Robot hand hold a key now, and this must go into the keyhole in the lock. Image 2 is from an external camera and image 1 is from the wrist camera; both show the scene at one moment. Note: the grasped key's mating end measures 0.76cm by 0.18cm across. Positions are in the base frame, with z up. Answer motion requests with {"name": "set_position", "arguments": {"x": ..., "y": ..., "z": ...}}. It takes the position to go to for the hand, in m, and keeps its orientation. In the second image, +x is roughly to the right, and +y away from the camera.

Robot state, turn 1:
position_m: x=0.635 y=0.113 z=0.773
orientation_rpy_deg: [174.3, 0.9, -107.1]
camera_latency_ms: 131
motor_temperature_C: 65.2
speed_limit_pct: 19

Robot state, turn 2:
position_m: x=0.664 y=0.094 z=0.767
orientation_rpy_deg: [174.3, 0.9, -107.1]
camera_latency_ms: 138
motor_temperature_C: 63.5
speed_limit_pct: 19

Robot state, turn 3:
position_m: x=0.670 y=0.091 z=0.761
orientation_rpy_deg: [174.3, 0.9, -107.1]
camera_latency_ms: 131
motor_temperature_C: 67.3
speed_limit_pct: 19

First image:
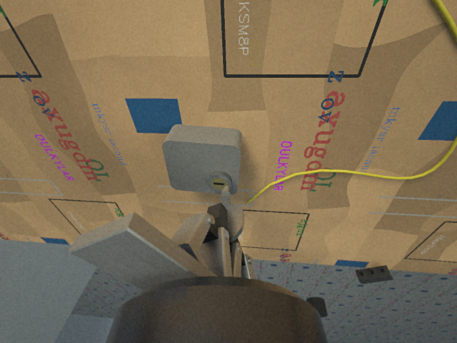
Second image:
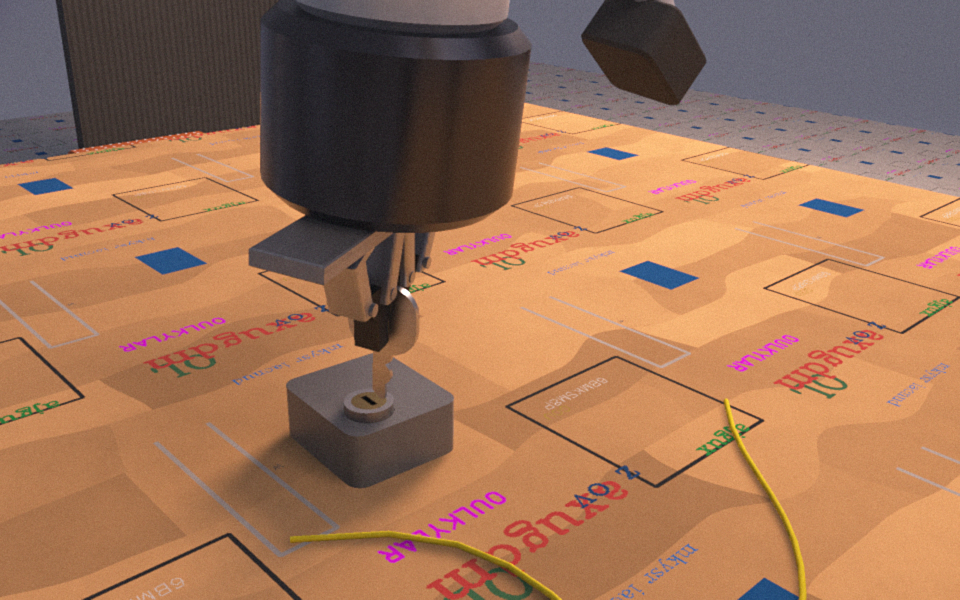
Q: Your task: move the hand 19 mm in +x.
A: {"name": "set_position", "arguments": {"x": 0.689, "y": 0.091, "z": 0.761}}
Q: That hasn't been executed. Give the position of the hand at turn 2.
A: x=0.664 y=0.094 z=0.767
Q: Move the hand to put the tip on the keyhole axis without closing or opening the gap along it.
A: {"name": "set_position", "arguments": {"x": 0.664, "y": 0.095, "z": 0.761}}
